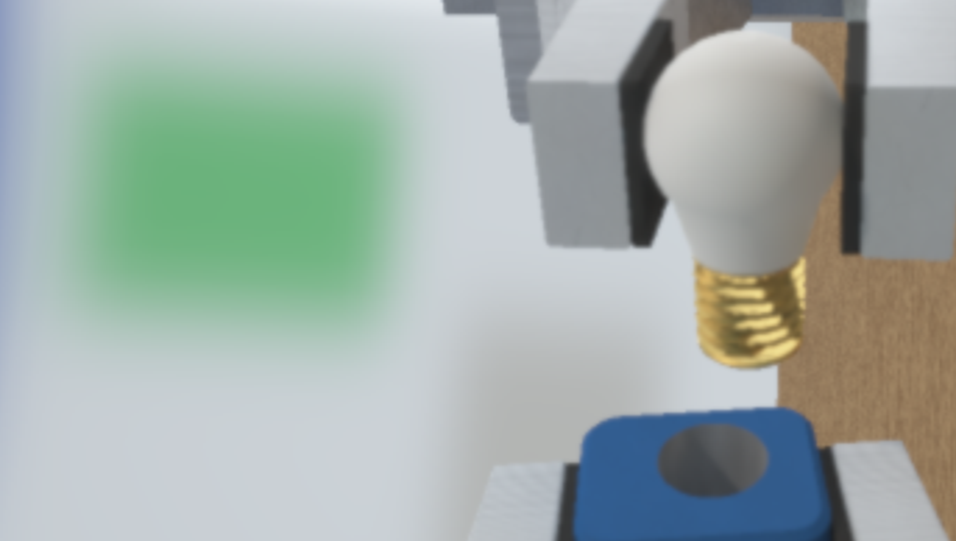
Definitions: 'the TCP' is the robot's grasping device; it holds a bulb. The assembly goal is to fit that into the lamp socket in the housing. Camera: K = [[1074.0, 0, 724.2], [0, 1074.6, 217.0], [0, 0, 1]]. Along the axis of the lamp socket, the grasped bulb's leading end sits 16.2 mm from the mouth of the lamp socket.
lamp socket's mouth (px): [712, 459]
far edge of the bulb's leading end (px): [748, 311]
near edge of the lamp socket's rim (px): [713, 498]
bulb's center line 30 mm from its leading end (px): [744, 84]
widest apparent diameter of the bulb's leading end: 104 px
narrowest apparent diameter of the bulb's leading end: 60 px
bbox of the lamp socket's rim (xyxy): [657, 423, 768, 498]
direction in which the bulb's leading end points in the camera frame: [0.03, 0.88, 0.47]
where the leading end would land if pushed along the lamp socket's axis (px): [753, 454]
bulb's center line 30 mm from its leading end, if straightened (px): [744, 84]
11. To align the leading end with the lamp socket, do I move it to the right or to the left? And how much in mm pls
left, 4.8 mm
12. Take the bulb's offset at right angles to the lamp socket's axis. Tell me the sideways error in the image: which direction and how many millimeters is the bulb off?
Right, 4.8 mm
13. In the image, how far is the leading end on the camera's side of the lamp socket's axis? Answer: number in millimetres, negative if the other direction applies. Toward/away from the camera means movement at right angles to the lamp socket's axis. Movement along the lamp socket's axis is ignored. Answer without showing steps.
-0.6
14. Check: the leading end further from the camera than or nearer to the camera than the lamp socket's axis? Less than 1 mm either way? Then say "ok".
ok
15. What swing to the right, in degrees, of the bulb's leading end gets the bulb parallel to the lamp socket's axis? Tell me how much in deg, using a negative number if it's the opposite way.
0
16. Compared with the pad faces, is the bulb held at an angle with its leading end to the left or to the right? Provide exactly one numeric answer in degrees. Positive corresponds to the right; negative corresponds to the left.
0
